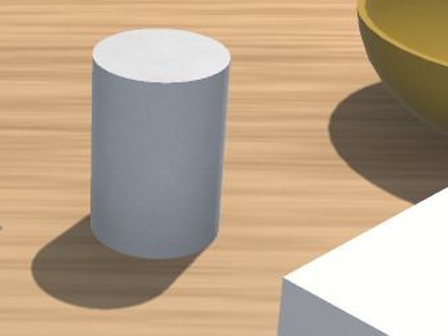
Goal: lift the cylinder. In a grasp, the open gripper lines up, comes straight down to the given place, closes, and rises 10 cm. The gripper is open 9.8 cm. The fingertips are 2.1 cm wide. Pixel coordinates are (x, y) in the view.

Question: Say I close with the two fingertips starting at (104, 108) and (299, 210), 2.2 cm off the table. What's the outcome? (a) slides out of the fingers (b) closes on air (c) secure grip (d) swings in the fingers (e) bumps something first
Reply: c
